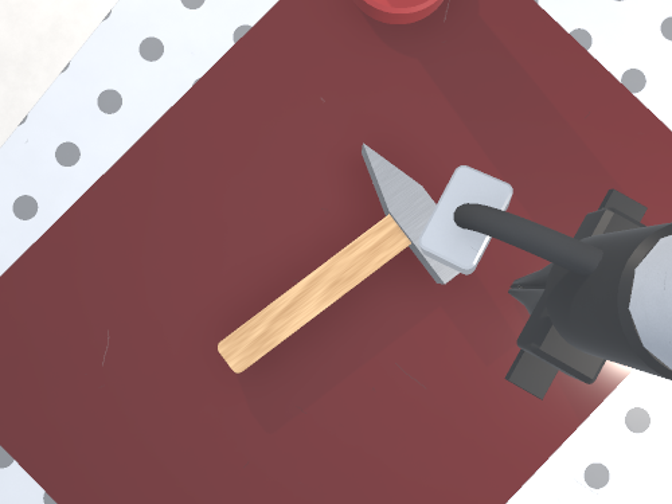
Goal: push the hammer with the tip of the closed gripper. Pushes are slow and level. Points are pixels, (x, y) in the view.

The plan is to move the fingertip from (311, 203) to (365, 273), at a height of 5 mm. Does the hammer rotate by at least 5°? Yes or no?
Yes
